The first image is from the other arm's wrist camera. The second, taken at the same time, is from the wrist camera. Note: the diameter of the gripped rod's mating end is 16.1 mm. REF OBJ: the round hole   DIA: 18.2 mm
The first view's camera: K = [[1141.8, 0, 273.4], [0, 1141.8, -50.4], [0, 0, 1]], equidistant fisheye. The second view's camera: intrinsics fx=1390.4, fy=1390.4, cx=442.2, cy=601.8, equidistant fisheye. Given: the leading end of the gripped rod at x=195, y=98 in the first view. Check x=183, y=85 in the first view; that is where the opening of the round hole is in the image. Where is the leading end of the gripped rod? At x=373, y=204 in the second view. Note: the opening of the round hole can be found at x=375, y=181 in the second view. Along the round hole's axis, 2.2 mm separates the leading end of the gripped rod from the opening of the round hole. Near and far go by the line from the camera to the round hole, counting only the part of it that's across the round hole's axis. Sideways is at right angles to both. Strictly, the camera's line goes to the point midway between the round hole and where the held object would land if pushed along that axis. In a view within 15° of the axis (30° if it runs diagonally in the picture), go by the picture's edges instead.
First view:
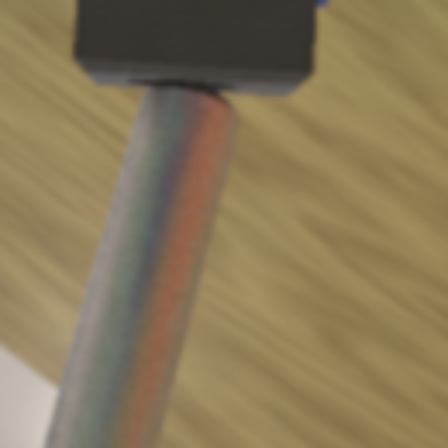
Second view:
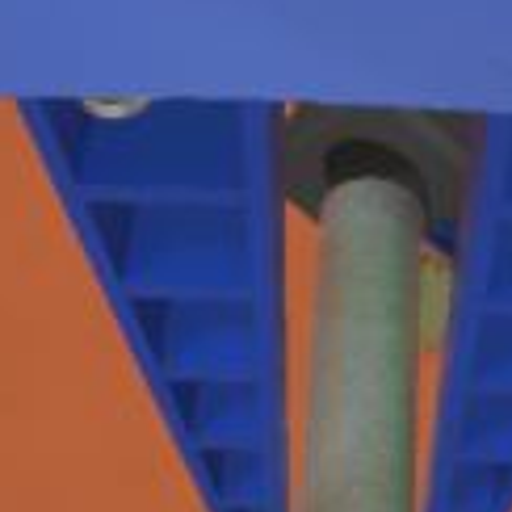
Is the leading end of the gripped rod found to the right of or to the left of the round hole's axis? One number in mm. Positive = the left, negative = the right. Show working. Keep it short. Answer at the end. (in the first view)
Tip at x=195, y=98, round hole at x=183, y=85
Gap along the axis ≈ 2.2 mm
Pushed straight in, it lands at x=195, y=84
Its miss has a component of 12.7 px to the right
Scale that way ≈ 6.29 px/mm
Offset = 12.7 / 6.29 = 2.0 mm
Answer: -2.0
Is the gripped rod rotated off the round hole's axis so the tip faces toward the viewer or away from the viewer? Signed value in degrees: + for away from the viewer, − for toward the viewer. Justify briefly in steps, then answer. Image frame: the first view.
If it were straight, the gripped rod would be seen about 86° from end-on
It's seen about 70° from end-on
Its back end leans 86 - 70 = 16° toward the viewer, so its tip points away from the viewer
Answer: 16
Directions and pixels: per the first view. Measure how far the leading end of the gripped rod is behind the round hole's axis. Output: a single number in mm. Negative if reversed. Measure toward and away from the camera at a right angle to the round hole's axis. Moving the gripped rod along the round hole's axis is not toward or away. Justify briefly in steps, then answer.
The first view: tip at x=195, y=98, round hole at x=183, y=85
The second view: tip at x=373, y=204, round hole at x=375, y=181
Let g be the gap along the axis, d the offset away from the first view's camera, and s the offset to the right in the first view
s ≈ 2.0 mm
In the first view it looks 2.0 mm out along the axis: 1.0 g + 0.09 d = 2.0
In the second view it looks 1.5 mm across the axis (right is positive): -0.96 d - 0.3 s = 1.5
Solving: g = 2.2 mm, d = -2.2 mm
Answer: -2.2
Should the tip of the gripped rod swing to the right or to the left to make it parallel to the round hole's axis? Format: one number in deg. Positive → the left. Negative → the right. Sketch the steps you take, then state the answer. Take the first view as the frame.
Tip at x=195, y=98
50 mm back along its center line: x=111, y=406
If it were straight, that would be at x=178, y=411
The difference has a component of 65.0 px to the left
At about 6.64 px/mm, that's 65.0 / 6.64 = 9.8 mm
Its back end leans asin(9.8 / 50) = 11° that way, so its tip points to the right
Answer: 11
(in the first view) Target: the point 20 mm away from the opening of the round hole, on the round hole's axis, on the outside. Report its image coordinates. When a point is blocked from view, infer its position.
x=175, y=209
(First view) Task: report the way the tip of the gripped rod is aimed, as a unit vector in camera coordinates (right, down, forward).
[0.22, -0.85, 0.48]
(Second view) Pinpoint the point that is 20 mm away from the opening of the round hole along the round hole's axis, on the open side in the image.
x=325, y=269
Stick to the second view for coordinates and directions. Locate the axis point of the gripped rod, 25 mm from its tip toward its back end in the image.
x=365, y=326
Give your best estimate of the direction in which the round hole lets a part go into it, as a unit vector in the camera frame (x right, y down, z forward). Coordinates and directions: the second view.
[0.35, -0.83, 0.44]
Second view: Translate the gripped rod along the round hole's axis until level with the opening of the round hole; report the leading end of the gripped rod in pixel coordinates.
x=378, y=195
